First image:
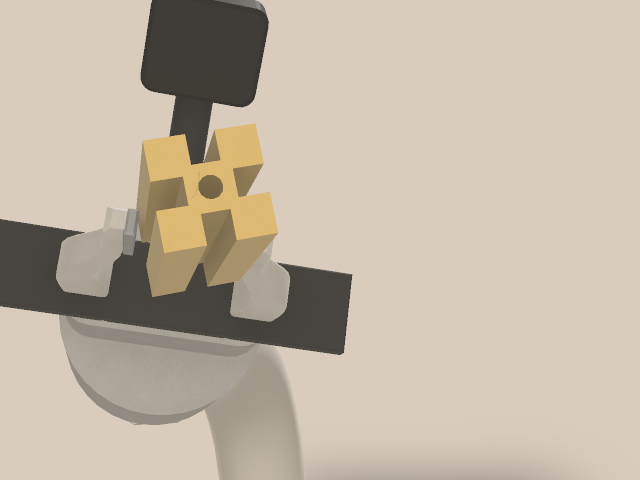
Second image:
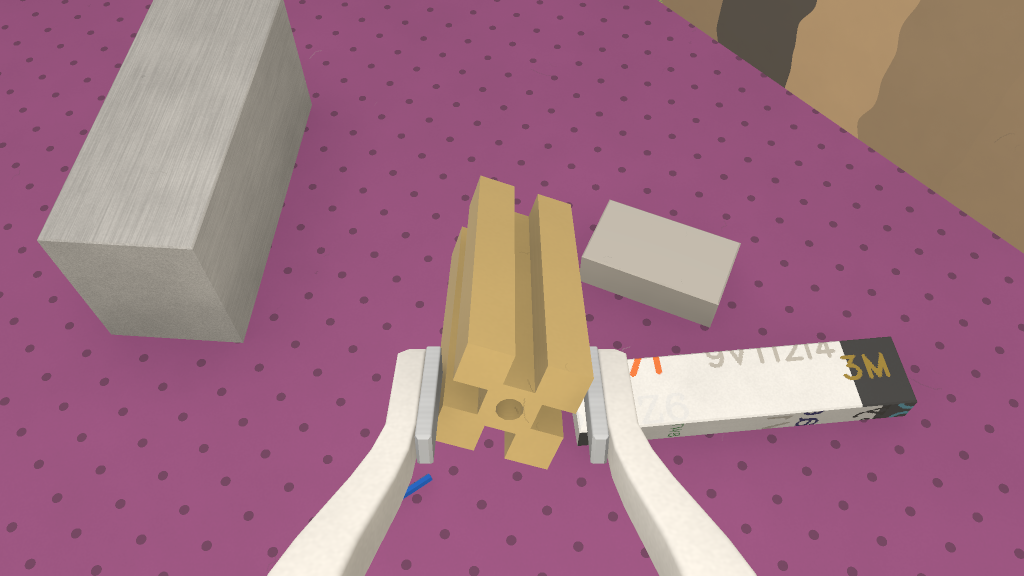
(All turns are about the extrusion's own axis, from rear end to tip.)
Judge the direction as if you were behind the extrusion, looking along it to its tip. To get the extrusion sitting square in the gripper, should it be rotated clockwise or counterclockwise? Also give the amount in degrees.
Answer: Counterclockwise, 19°
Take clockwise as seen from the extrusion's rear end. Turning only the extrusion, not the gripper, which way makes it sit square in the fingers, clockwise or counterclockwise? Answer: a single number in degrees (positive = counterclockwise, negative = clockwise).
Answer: 19
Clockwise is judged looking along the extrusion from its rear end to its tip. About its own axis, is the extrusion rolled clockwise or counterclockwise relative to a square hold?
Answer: Clockwise
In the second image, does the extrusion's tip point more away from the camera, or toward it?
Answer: Away
